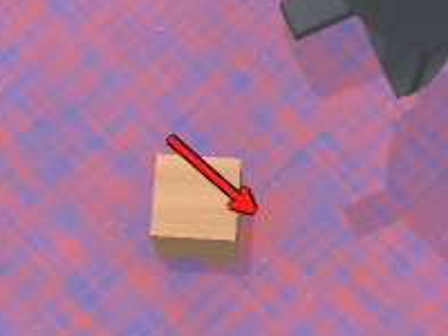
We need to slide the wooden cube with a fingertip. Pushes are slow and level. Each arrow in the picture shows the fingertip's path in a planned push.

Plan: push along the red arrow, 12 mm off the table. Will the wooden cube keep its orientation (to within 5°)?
No.
